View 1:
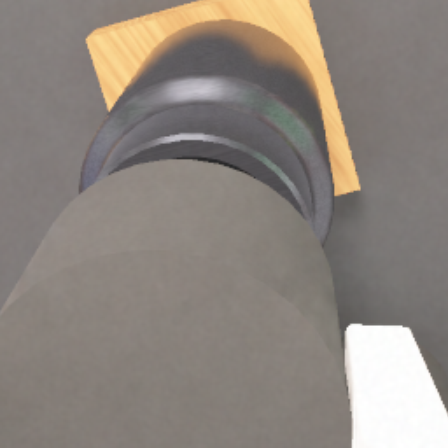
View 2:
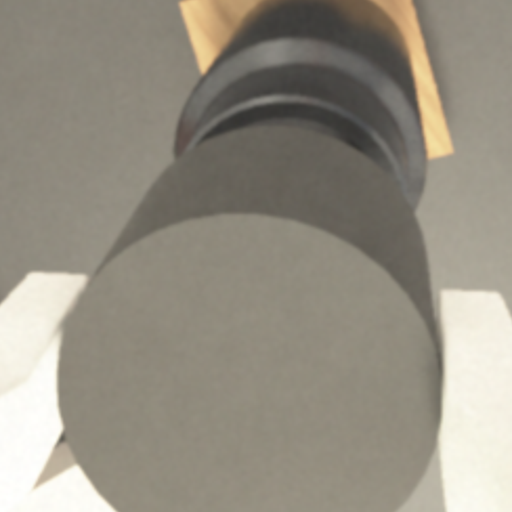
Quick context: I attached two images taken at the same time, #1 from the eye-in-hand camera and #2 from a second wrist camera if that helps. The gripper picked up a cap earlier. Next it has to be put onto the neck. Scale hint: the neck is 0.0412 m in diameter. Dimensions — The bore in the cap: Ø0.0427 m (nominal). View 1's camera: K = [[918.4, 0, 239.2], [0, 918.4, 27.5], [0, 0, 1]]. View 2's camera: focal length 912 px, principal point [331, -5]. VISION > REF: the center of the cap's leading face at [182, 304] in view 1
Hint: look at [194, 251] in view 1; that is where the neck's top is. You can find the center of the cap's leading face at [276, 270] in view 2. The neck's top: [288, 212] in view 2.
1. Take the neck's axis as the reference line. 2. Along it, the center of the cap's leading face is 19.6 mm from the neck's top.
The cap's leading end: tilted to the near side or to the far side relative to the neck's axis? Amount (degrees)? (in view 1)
0°

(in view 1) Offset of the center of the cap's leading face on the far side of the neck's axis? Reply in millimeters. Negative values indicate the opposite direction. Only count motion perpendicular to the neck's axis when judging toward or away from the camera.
-0.5

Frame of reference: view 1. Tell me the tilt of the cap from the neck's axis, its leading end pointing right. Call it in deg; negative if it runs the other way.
0

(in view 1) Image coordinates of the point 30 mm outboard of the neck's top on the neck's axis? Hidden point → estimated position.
[174, 343]

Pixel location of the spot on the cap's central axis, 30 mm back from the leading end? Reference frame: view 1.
[157, 427]

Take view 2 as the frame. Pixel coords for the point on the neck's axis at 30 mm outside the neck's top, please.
[269, 302]

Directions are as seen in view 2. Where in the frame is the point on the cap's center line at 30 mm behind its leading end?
[248, 390]

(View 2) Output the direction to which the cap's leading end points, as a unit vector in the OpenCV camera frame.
[0.05, -0.18, 0.98]

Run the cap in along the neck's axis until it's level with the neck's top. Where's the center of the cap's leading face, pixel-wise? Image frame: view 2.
[288, 215]

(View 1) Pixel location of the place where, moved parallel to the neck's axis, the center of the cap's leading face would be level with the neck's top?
[194, 249]
